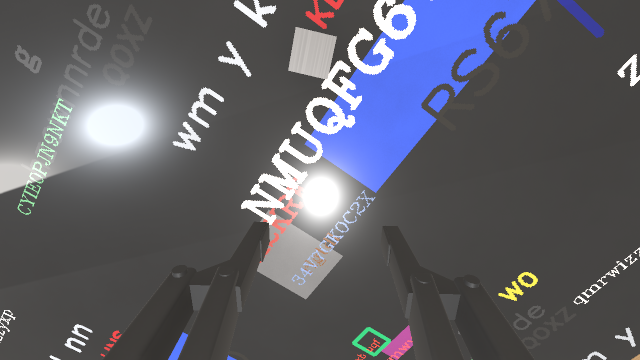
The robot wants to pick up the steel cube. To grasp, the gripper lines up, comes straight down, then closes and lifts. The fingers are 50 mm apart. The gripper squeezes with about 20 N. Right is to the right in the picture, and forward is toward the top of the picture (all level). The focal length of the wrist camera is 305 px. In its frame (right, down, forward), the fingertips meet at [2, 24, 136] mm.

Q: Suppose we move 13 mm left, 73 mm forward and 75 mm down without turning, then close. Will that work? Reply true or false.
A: true

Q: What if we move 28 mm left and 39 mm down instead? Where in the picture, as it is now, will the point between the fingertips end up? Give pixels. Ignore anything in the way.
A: [277, 198]

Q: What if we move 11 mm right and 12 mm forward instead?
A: [350, 210]
